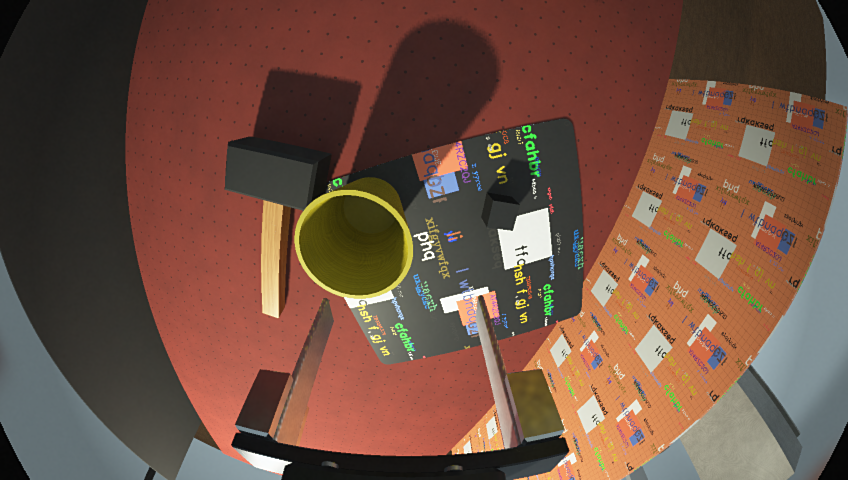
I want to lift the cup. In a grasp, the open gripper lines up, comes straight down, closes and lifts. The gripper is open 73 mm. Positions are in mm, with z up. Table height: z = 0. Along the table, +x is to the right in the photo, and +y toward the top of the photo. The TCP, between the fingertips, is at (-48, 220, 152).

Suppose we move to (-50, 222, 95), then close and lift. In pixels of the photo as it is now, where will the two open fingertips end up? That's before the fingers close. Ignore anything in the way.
(348, 252) and (457, 250)

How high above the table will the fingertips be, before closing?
95 mm

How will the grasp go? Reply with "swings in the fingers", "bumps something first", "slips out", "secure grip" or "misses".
misses
